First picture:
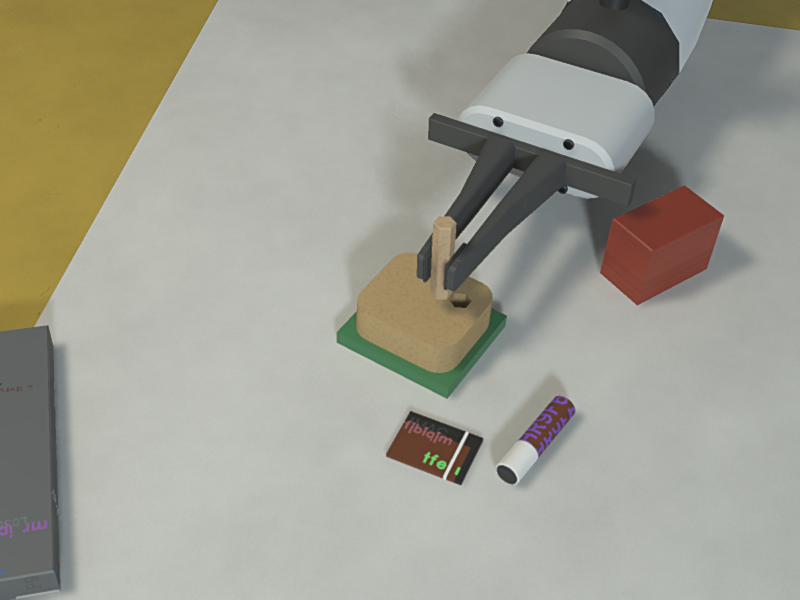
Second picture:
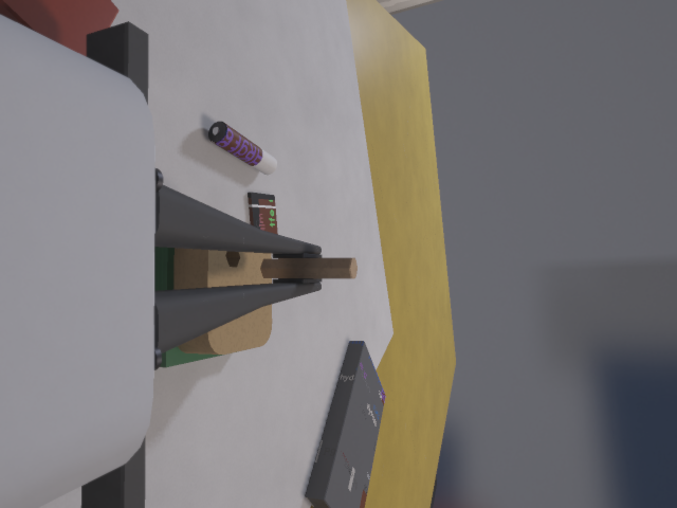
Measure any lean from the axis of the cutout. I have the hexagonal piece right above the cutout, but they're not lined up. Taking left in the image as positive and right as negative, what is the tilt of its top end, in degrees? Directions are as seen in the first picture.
2°

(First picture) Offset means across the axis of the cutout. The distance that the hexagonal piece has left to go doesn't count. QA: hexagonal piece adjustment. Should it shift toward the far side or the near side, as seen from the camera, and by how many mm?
Far side, 6.2 mm

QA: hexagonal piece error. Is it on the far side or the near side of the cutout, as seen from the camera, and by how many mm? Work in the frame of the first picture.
Near side, 6.2 mm

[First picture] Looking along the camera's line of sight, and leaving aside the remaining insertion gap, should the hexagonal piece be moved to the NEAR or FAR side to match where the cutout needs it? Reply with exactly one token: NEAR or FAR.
FAR

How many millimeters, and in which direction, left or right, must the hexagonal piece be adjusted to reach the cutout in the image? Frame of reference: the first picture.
8.2 mm, right
